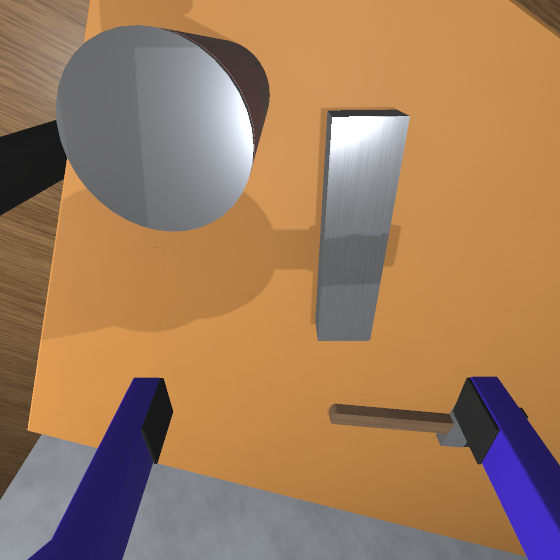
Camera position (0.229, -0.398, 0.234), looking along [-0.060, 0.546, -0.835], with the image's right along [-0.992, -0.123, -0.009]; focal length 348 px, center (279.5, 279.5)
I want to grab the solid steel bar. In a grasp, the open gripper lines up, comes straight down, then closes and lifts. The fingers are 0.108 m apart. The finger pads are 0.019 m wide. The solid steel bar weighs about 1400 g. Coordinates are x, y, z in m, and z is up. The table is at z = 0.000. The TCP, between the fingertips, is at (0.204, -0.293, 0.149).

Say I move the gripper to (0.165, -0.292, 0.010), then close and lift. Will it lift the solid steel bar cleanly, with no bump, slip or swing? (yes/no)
yes

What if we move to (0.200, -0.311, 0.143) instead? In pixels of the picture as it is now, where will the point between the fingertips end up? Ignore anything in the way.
(330, 349)

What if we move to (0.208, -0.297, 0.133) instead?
(301, 353)
